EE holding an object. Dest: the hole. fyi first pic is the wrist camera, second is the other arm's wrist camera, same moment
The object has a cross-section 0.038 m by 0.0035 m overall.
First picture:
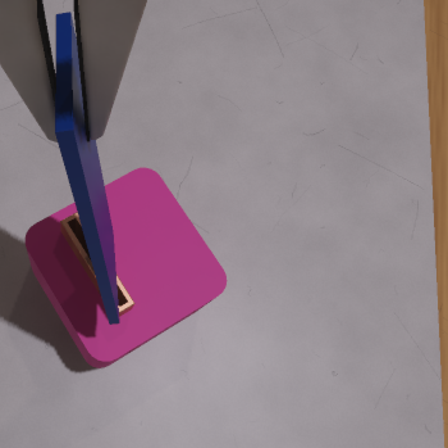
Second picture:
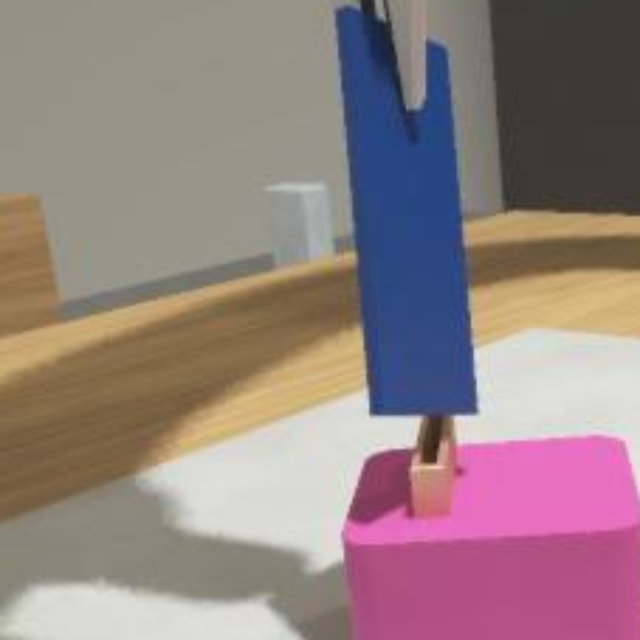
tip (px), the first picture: (111, 276)
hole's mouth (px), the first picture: (97, 261)
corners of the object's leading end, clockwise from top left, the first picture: (104, 233), (113, 232), (119, 323), (109, 324)
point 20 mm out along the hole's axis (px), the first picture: (100, 244)
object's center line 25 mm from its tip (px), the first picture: (102, 235)
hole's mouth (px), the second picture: (433, 437)
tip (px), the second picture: (427, 415)
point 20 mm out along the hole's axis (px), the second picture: (425, 352)
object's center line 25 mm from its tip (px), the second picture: (417, 302)
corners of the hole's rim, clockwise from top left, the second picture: (429, 413), (445, 412), (436, 463), (418, 464)
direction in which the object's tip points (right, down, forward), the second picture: [0.09, 1.00, 0.01]
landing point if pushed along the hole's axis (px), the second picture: (430, 449)
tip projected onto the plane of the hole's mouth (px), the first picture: (109, 281)

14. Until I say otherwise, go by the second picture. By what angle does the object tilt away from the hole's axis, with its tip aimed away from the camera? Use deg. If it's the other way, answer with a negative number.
-20

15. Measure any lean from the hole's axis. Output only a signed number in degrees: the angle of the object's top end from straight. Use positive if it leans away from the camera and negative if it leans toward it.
20

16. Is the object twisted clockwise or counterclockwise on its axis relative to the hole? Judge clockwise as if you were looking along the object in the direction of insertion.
clockwise

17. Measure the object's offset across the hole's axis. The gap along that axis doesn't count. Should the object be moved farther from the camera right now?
Yes

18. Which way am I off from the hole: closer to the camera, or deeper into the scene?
Closer to the camera.

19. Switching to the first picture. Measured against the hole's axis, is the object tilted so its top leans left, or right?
left
